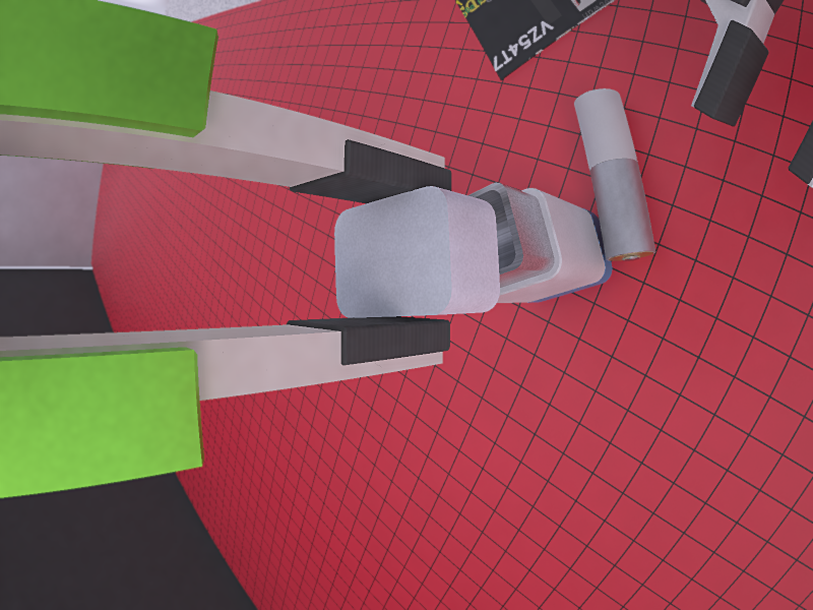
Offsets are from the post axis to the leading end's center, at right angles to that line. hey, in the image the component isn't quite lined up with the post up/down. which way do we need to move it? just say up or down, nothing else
up

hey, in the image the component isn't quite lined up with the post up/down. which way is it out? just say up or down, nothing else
down

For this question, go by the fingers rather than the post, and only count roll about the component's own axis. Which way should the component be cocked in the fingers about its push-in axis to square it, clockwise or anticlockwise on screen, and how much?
clockwise, 4.3°

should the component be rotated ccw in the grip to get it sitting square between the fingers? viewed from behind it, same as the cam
no

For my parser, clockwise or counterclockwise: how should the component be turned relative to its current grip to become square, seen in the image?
clockwise

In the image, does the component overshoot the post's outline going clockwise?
Yes.

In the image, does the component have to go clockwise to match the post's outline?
No.
